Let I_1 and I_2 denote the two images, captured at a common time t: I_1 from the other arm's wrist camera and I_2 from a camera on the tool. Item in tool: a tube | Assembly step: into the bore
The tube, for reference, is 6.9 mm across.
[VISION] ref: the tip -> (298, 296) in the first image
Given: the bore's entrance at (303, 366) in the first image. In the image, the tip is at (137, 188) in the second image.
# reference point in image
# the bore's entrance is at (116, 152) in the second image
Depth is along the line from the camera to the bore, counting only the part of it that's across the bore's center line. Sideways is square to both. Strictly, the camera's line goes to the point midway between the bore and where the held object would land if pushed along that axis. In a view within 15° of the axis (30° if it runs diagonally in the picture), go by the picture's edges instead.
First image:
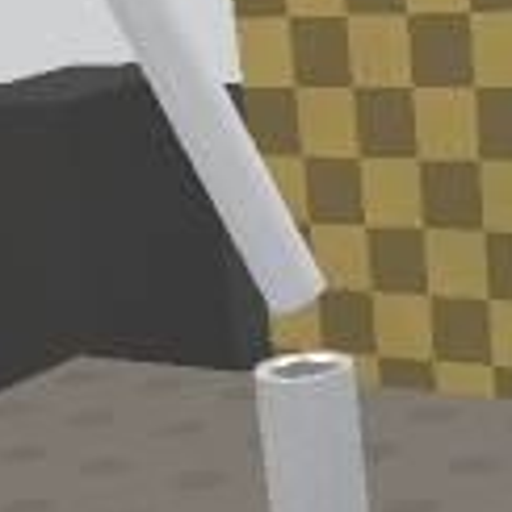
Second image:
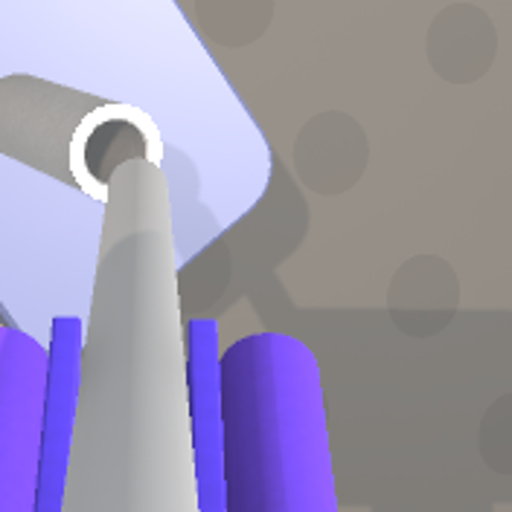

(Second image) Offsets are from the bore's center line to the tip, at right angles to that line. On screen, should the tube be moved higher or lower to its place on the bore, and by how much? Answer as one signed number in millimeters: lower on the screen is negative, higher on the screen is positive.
+2.8 mm
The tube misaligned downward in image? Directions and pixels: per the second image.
Yes
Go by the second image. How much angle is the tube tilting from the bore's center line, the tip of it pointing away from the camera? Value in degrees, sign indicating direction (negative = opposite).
20
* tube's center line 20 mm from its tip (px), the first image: (216, 141)
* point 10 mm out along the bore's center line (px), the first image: (294, 283)
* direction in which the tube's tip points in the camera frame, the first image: [0.44, 0.76, 0.47]
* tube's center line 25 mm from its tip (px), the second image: (137, 223)
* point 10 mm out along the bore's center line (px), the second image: (146, 164)
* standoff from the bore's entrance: 9.1 mm
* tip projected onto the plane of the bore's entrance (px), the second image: (110, 176)
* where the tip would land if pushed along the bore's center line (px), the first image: (306, 373)
